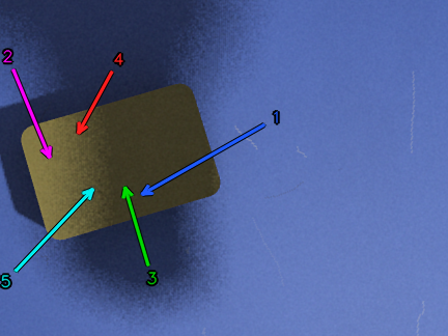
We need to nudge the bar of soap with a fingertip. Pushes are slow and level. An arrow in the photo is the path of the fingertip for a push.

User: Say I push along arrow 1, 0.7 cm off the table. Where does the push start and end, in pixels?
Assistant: From (263, 125) to (142, 193)

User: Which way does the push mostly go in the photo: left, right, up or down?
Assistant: left

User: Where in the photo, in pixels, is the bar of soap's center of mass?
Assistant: (117, 160)

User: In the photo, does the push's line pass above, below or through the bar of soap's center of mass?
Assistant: Below it

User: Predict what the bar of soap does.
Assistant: It slides, and turns clockwise by about 25° (seen from above).
